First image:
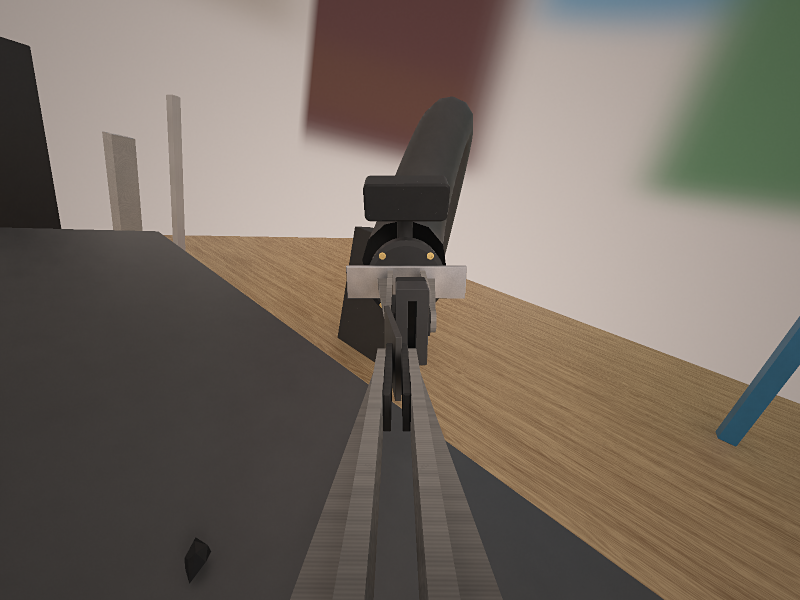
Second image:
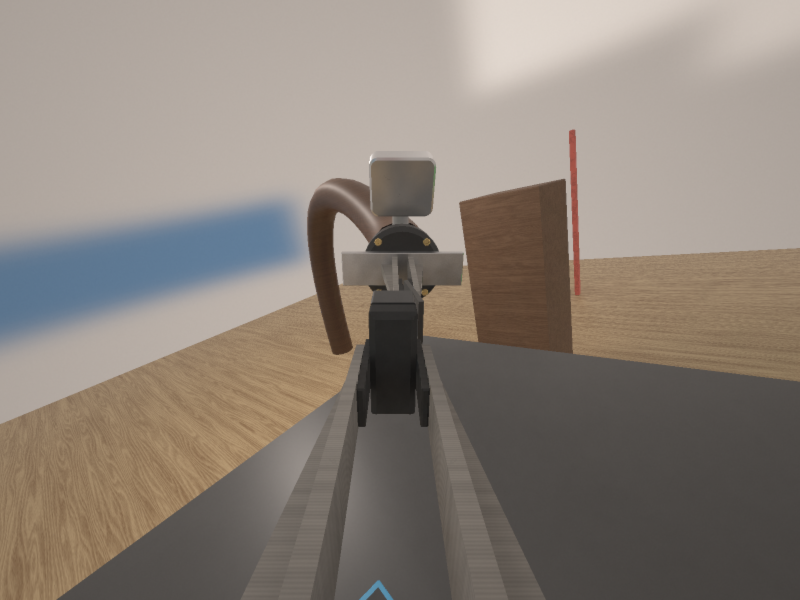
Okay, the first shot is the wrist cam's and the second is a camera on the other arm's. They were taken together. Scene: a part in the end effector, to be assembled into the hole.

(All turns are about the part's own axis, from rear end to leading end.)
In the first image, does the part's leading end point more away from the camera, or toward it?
away
